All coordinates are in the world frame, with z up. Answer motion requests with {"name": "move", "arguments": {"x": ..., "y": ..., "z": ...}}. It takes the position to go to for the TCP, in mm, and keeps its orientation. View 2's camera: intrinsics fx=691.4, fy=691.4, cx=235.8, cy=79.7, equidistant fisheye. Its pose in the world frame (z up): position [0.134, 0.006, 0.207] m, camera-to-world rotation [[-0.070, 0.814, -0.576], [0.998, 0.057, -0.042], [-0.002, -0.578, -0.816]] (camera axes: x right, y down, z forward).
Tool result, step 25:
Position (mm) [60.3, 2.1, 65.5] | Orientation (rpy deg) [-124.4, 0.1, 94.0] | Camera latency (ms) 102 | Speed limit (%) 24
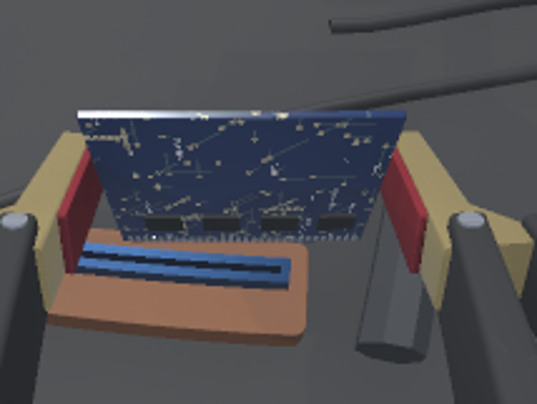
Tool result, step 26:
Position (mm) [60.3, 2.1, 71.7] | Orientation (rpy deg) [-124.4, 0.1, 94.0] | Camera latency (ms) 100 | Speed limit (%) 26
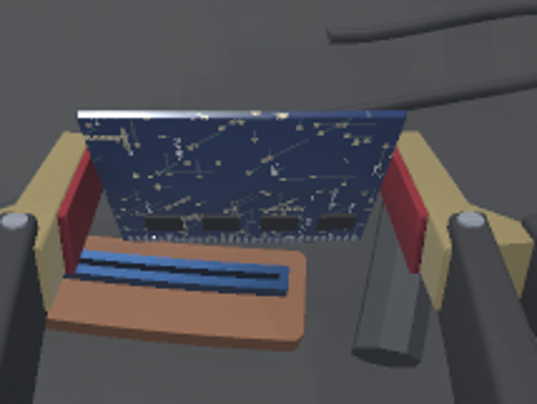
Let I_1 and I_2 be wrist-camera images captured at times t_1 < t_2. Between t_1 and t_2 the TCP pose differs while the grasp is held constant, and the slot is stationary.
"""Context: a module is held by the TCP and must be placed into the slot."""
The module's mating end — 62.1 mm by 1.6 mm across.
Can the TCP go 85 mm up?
{"name": "move", "arguments": {"x": 60.3, "y": 2.1, "z": 156.7}}
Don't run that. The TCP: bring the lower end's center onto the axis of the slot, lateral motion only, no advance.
{"name": "move", "arguments": {"x": 64.3, "y": -18.2, "z": 71.7}}
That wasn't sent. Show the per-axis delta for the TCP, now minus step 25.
[0.0, 0.0, 6.2]
